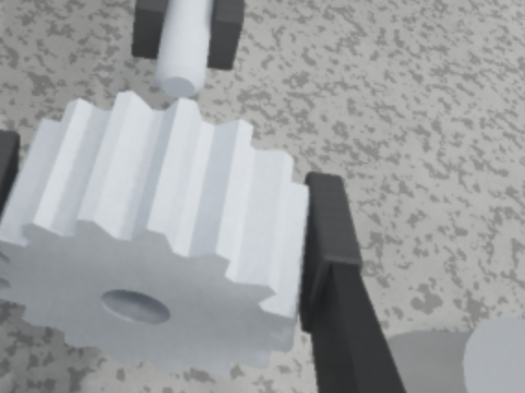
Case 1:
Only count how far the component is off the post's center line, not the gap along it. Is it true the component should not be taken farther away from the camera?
No
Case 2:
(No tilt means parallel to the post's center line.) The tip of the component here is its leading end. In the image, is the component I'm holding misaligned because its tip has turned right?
Yes
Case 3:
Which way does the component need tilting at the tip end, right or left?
Left
